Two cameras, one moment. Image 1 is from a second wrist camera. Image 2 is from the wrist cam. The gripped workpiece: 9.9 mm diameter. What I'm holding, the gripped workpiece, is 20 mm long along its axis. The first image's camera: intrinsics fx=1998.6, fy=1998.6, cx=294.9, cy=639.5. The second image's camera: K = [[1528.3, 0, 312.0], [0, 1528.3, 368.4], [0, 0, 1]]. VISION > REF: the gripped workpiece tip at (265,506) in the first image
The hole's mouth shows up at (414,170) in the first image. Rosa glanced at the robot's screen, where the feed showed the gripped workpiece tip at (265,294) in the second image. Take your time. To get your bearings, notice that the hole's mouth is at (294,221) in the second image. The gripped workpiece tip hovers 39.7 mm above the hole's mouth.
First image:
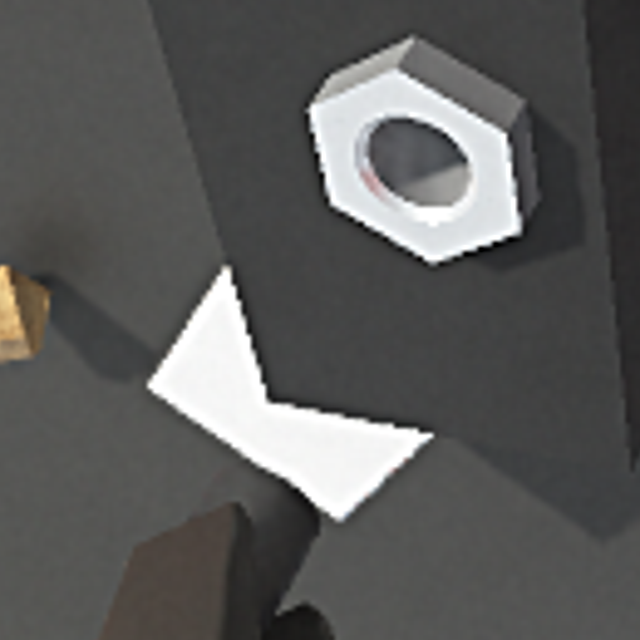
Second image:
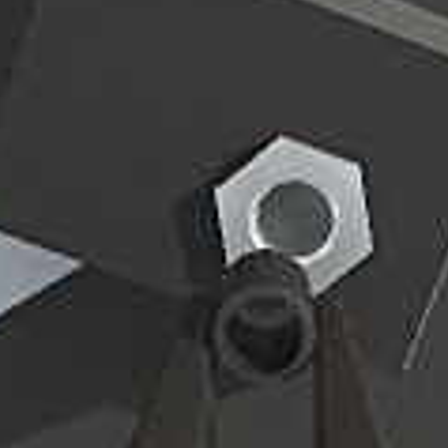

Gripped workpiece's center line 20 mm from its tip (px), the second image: (263,336)
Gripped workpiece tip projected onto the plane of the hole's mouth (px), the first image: (450,188)
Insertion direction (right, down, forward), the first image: [0.42, -0.76, 0.50]
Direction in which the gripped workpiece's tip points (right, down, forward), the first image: [0.41, -0.75, 0.52]

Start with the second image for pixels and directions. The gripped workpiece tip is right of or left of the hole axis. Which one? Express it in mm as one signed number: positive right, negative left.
-3

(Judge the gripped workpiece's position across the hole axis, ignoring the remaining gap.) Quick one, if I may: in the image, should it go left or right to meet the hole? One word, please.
right
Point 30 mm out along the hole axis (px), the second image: (290,256)
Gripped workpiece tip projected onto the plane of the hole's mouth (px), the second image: (274,240)

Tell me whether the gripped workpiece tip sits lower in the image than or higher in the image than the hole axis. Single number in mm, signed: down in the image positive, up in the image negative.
3

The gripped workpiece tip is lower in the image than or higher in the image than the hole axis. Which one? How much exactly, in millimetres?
Lower, 3 mm
